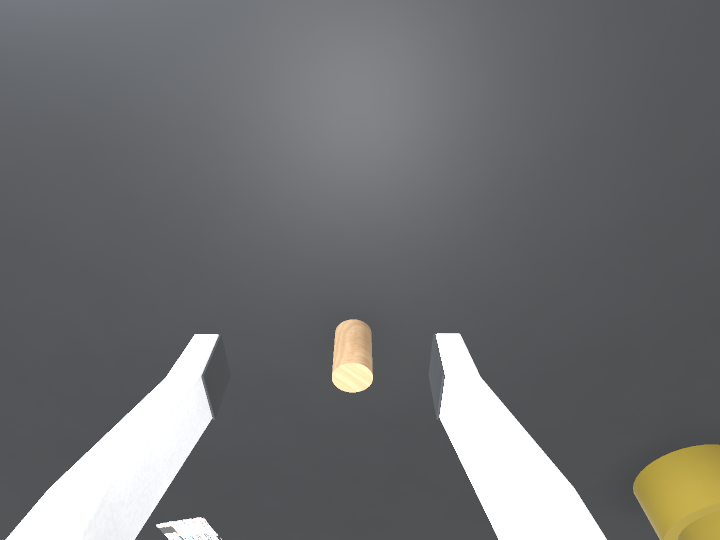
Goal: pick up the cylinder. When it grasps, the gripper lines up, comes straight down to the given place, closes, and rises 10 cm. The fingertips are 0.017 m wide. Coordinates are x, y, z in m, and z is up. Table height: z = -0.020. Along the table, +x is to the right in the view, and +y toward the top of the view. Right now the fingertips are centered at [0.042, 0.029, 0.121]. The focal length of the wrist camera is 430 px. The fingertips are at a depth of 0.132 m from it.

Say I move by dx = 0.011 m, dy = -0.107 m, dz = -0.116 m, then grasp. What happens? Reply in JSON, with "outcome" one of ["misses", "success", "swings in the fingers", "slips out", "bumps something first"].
{"outcome": "success"}
